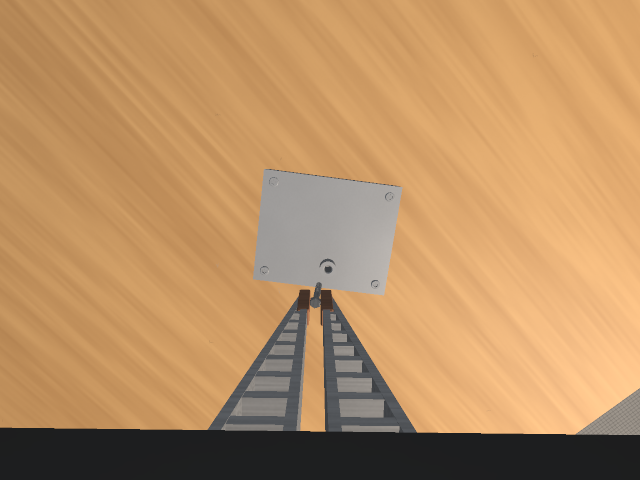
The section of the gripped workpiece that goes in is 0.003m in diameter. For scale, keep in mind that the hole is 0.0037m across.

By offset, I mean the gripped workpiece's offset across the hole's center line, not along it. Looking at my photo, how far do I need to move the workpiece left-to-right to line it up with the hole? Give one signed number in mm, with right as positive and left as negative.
+4.8 mm
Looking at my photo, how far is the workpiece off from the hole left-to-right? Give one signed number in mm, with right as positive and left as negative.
-4.8 mm
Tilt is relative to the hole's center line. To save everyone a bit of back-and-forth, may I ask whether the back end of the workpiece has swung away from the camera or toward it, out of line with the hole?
Away
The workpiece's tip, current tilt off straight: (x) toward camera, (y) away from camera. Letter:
x
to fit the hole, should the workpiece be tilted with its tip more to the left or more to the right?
left
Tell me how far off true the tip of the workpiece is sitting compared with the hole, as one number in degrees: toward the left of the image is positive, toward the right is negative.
-6°
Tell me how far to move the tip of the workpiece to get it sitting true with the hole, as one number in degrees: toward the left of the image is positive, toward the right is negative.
6°
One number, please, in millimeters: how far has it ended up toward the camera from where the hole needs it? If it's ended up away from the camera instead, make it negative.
-6.6 mm
